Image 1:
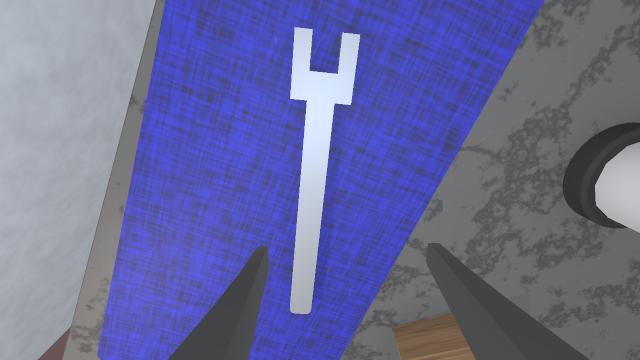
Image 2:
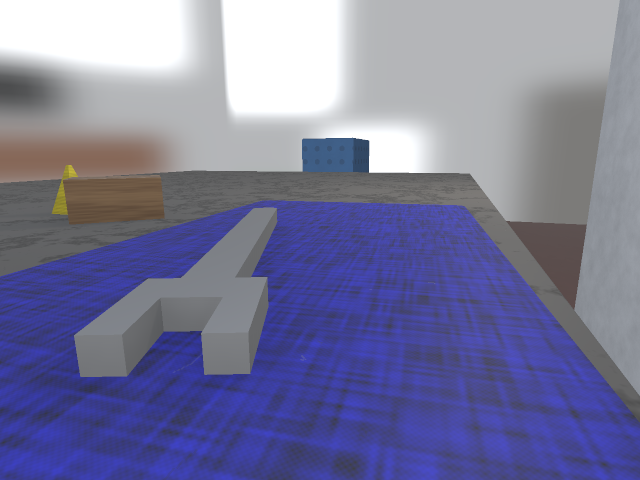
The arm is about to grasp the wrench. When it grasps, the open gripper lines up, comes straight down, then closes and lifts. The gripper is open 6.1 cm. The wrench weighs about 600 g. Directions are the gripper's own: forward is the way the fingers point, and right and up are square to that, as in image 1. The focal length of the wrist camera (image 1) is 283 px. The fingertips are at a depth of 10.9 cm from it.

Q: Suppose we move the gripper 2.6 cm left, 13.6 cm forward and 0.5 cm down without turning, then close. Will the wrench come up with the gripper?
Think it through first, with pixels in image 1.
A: Open fingertips: (265, 168) and (337, 166)
Their height above the table: 0.7 cm
Way in: clear.
The fingers overlap it by 0.5 cm from their tips.
Width at the pads: 2.2 cm
Once gripped, the pads press on it head-on.
Weight: about 600 g
Center of mass: (312, 181), 1.3 cm horizontally from the middle of where it's gripped
The pads can hold that.
Answer: Yes
